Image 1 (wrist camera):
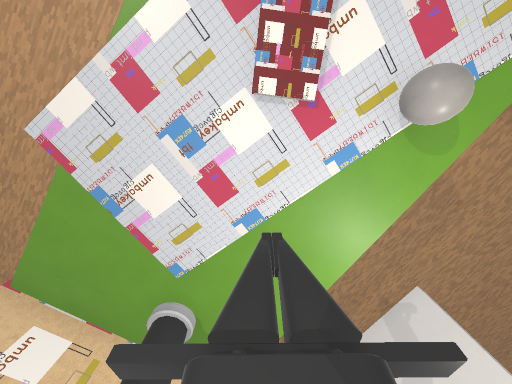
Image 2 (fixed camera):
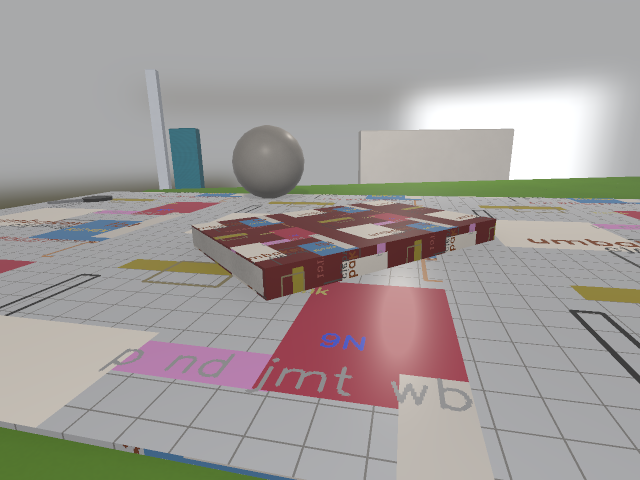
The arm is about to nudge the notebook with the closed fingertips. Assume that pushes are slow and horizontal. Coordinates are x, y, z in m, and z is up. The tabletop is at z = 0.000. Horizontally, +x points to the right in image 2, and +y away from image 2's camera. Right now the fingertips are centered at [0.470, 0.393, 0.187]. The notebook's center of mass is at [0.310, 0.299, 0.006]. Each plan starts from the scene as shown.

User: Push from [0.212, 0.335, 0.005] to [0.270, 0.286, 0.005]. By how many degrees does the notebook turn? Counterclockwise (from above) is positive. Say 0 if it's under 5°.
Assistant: 21

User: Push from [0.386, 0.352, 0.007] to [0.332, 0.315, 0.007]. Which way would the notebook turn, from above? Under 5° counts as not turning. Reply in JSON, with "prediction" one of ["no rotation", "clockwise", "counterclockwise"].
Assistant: {"prediction": "no rotation"}

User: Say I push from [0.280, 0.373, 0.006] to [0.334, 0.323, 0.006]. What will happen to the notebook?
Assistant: It slides, and turns clockwise by about 25° (seen from above).

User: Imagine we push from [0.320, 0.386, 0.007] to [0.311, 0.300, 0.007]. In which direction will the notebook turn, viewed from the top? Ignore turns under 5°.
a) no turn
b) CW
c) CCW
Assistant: b

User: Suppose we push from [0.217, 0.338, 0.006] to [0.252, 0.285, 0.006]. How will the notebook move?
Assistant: It slides, and turns counterclockwise by about 15° (seen from above).

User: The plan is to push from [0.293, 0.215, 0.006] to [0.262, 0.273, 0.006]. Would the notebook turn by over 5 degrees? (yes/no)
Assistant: yes
